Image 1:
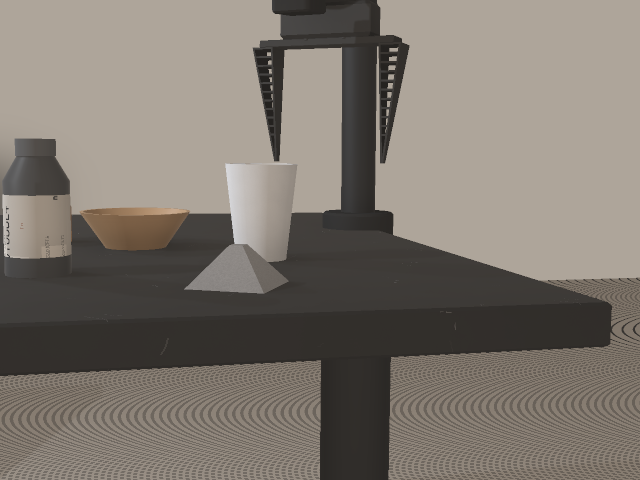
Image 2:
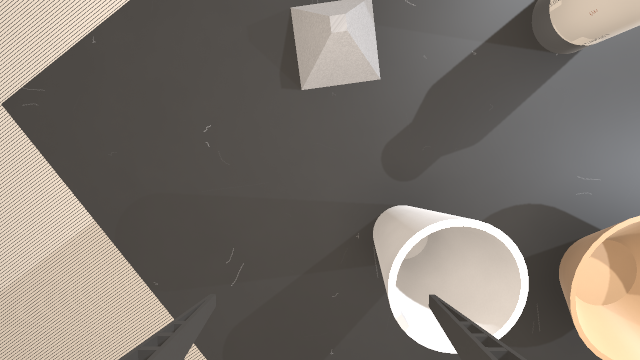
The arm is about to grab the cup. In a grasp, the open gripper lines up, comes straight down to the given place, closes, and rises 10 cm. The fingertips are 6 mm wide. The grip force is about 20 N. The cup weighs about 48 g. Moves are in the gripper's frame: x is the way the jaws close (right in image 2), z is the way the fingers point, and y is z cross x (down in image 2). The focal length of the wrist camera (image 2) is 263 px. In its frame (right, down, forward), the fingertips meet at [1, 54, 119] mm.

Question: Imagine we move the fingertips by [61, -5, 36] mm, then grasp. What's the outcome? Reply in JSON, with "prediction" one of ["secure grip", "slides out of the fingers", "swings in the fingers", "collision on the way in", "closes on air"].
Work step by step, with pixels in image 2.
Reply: Open fingertips: [344, 258] and [509, 258]
Their height above the table: 51 mm
Way in: clear.
The fingers overlap it by 33 mm from their tips.
Width at the pads: 63 mm
Once gripped, the pads press on it head-on.
Weight: about 48 g
Center of mass: [421, 252], 1 mm horizontally from the middle of where it's gripped
The pads can hold that.
Answer: {"prediction": "secure grip"}

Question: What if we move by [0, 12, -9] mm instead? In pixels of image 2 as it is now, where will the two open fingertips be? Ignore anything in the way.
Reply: [207, 338] and [437, 339]

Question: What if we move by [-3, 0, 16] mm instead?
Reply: [221, 282] and [409, 282]

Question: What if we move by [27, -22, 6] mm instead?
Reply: [277, 247] and [483, 247]

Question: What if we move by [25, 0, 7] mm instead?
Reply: [274, 292] and [476, 292]

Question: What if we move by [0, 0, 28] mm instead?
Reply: [235, 273] and [408, 273]

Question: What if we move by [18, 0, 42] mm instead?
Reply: [272, 262] and [430, 263]

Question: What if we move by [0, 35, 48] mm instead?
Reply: [247, 311] and [396, 311]

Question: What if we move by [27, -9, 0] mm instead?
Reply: [274, 281] and [489, 281]
